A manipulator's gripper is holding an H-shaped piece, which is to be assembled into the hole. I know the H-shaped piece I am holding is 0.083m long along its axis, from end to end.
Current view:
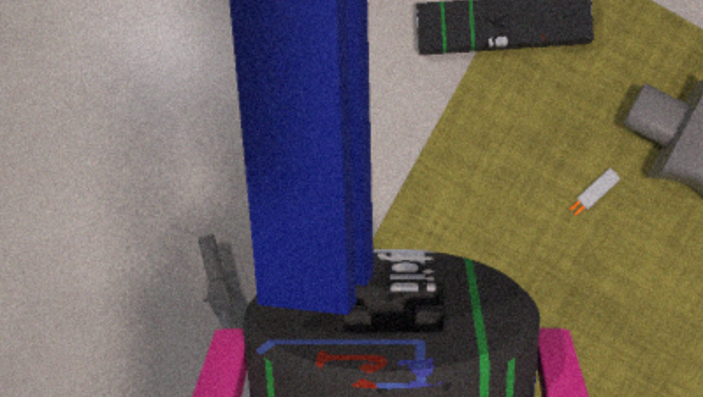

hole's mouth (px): (393, 308)
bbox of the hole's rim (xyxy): [342, 288, 442, 331]
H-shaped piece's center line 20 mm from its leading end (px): (312, 181)
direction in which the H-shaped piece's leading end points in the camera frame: [-0.01, 0.89, 0.45]
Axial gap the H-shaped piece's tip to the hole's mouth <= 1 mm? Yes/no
no
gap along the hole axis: 7.2 mm
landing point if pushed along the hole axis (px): (320, 324)
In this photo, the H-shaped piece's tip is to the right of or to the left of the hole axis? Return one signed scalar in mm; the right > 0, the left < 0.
-13.5
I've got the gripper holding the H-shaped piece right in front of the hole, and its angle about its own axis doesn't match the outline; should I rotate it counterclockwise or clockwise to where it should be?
Rotate it 13° counterclockwise.
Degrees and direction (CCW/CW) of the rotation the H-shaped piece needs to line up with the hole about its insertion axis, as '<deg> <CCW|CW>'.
13 CCW
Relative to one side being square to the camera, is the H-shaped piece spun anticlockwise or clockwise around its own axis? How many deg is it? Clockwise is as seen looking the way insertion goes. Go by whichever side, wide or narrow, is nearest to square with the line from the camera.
20° clockwise
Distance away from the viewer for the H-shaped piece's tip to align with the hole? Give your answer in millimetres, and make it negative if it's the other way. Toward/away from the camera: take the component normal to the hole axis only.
5.6
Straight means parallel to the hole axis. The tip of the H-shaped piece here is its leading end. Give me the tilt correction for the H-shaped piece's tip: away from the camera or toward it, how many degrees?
Toward the camera, 2°
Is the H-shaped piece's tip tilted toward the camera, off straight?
No.
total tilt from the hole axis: 2°
